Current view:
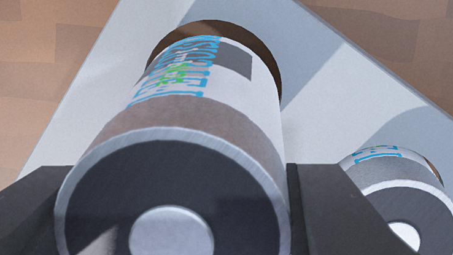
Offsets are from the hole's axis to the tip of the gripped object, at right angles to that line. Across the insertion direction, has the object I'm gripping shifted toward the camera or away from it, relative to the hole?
It has shifted away from the camera.
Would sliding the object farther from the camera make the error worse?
Yes
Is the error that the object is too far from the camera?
Yes
